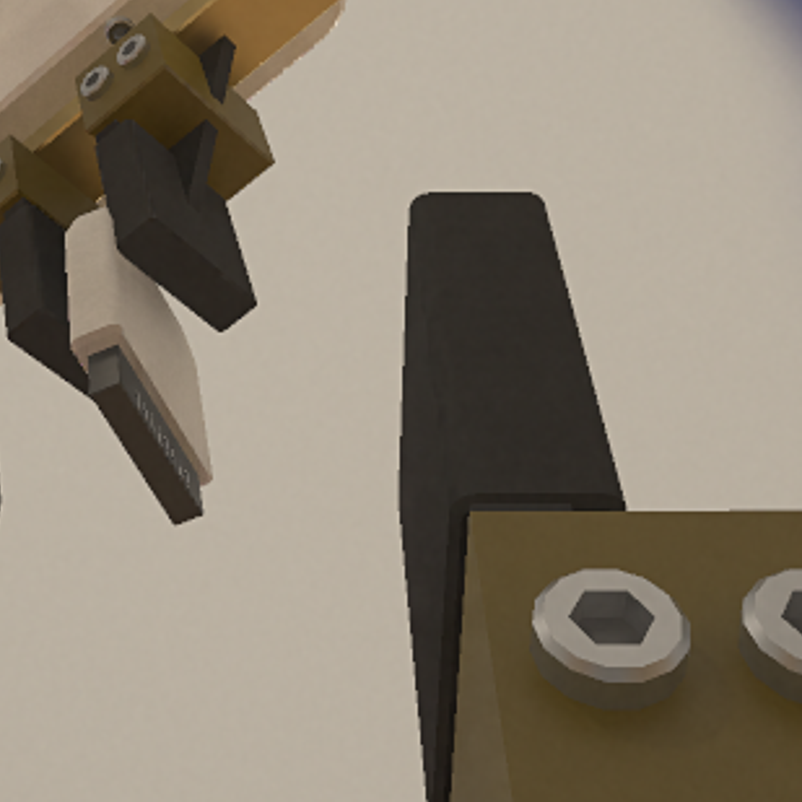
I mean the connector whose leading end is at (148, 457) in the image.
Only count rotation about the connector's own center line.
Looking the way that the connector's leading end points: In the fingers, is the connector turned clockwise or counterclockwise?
counterclockwise
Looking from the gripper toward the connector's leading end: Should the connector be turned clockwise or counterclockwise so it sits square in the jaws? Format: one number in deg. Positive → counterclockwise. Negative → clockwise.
-18
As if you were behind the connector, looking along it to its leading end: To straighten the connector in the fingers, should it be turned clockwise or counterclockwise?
clockwise
